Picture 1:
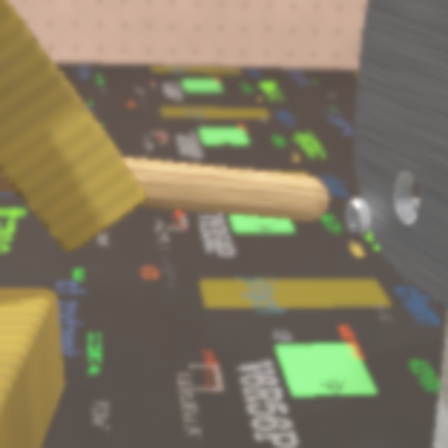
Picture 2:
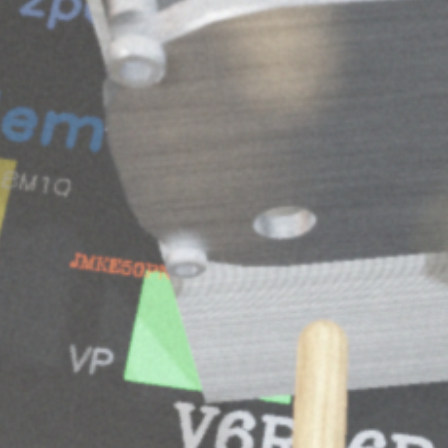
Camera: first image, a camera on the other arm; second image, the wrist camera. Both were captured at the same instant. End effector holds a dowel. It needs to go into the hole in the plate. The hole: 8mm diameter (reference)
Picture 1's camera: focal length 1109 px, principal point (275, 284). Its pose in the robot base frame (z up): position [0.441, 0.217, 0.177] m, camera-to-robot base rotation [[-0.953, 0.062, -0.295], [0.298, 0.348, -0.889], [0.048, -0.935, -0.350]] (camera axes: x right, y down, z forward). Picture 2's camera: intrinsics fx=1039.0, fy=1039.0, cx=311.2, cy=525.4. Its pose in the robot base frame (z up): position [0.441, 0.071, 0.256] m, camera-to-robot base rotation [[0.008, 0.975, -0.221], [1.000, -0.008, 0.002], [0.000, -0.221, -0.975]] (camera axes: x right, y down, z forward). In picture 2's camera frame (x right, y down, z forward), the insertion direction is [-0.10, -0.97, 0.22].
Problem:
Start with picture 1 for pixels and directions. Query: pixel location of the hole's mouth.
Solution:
(406, 197)
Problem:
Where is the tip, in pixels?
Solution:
(326, 201)
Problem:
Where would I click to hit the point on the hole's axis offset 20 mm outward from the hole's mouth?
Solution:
(285, 206)
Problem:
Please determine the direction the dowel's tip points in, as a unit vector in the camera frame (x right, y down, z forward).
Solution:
[0.95, 0.07, 0.29]
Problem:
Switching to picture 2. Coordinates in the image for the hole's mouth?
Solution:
(284, 222)
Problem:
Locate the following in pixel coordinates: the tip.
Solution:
(323, 323)
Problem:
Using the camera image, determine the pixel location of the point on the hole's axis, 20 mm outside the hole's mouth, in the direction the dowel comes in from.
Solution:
(299, 365)
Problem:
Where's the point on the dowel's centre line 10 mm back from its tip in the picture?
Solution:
(320, 394)
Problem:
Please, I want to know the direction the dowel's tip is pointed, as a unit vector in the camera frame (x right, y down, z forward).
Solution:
[0.04, -0.94, 0.34]
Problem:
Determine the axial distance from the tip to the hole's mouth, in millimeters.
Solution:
15.2
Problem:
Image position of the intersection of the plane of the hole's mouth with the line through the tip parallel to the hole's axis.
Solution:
(312, 214)
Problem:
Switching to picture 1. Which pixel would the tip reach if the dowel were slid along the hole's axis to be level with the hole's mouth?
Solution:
(419, 195)
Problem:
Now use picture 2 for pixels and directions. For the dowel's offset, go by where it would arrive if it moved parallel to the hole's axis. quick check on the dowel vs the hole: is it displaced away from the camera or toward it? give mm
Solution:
toward the camera, 1.2 mm
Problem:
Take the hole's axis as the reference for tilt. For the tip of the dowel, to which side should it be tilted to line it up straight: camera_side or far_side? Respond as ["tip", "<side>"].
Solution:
["tip", "camera_side"]
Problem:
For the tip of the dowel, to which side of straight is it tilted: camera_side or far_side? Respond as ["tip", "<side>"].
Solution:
["tip", "far_side"]
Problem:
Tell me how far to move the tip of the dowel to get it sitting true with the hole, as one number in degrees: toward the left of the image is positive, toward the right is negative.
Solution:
8°
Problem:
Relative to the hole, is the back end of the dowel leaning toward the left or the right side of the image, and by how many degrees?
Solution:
Toward the left side, 8 degrees
